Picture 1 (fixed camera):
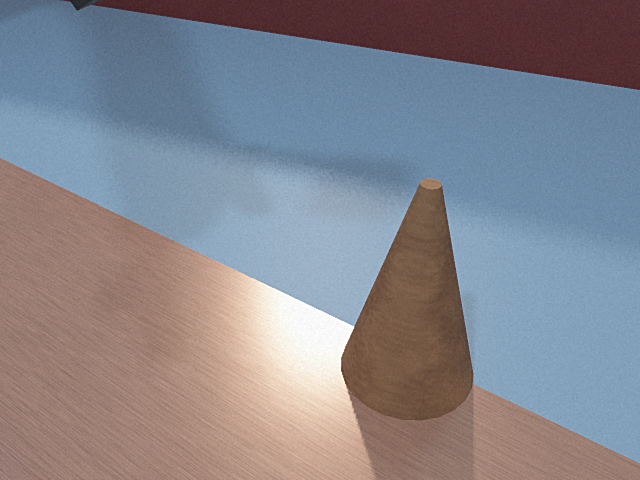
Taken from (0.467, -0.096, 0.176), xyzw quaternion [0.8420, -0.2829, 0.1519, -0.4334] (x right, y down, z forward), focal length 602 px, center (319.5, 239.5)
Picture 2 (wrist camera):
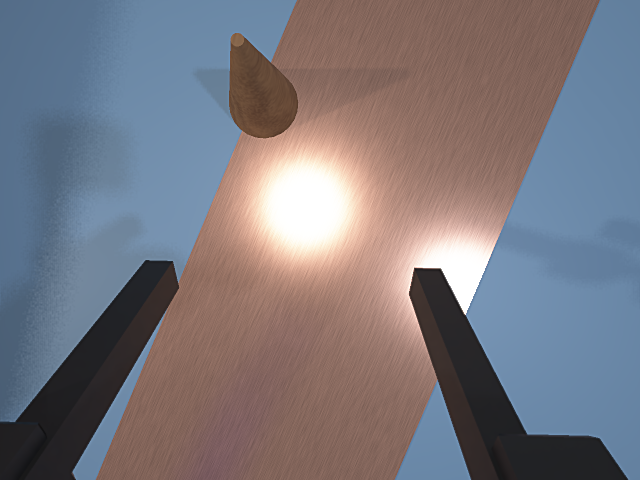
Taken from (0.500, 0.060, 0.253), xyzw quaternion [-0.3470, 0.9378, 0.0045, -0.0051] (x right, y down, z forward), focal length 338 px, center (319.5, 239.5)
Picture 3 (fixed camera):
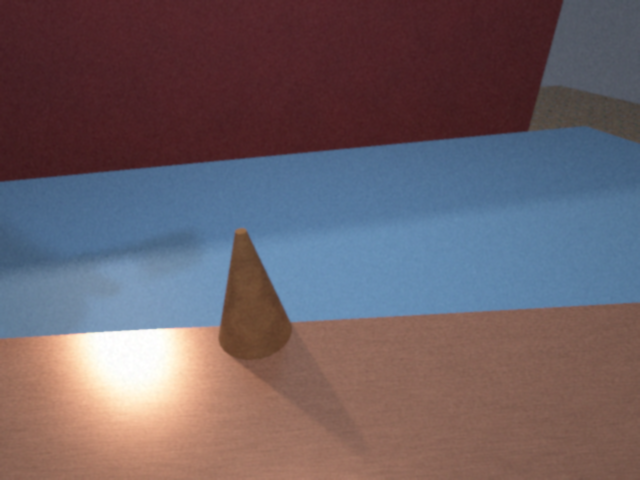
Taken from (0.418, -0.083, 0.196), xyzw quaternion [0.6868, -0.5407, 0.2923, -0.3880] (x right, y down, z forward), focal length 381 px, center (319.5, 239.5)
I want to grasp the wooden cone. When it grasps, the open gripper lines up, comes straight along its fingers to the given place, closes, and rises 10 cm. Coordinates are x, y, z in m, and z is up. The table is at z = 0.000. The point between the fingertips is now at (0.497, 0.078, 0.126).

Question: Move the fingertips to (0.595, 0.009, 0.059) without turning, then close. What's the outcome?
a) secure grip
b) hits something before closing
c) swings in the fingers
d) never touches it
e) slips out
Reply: a
